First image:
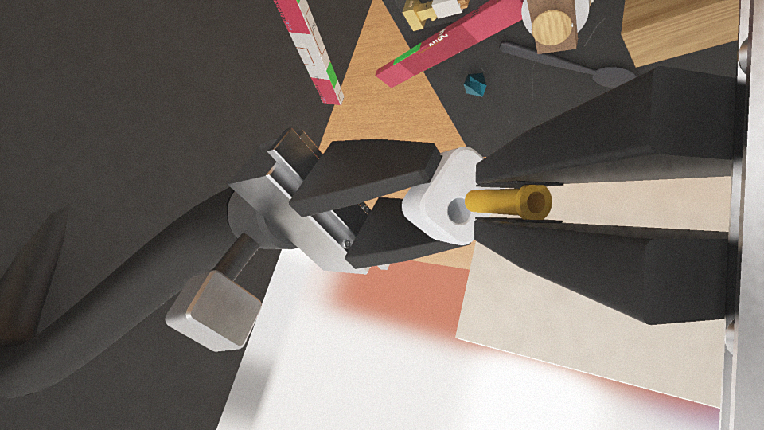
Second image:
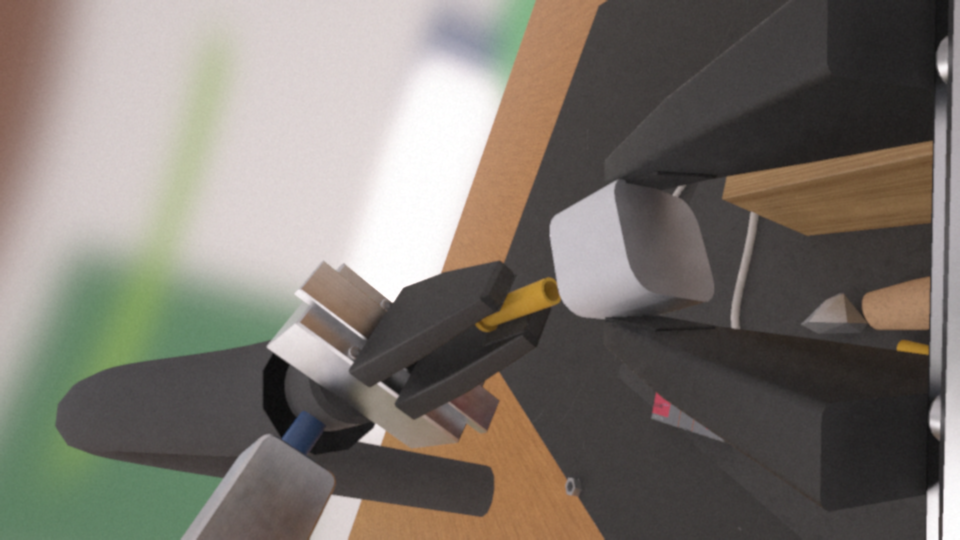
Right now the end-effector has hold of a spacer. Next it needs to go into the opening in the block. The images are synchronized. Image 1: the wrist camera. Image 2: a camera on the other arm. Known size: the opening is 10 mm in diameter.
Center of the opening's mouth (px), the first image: (460, 210)
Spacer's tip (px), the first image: (474, 200)
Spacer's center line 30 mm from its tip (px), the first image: (533, 202)
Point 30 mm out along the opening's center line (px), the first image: (507, 213)
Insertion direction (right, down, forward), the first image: [-0.29, -0.04, 0.96]
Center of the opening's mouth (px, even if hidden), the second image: (580, 262)
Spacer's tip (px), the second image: (551, 290)
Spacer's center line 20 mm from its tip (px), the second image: (506, 308)
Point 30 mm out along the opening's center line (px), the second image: (506, 295)
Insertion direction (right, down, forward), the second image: [0.59, -0.32, -0.74]
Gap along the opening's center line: 13 mm
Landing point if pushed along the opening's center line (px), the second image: (587, 276)
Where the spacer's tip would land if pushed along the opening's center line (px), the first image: (456, 200)

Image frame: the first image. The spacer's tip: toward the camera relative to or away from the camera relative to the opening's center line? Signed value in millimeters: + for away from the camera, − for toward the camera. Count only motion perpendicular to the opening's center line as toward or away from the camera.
-2

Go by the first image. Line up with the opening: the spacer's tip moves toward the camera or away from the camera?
Away

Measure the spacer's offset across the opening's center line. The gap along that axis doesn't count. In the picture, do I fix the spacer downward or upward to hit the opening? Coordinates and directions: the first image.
Fix it downward in the picture.
